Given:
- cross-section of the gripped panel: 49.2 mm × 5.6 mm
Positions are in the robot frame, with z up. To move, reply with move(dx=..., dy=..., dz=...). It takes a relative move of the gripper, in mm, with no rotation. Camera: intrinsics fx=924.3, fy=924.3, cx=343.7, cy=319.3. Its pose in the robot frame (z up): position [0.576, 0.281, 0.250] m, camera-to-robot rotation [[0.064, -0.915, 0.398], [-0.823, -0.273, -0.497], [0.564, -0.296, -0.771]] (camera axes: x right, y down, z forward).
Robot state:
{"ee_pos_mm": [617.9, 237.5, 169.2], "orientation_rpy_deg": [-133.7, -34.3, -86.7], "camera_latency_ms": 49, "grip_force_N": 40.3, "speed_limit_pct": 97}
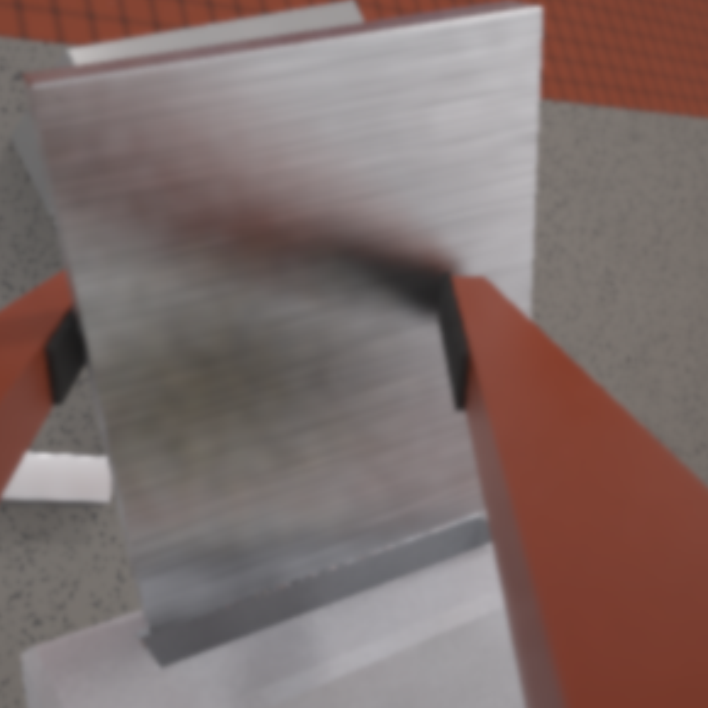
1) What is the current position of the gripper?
[617.9, 237.5, 169.2]

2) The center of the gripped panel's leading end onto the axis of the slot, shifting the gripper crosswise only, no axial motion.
move(dx=0.1, dy=0.0, dz=-0.1)
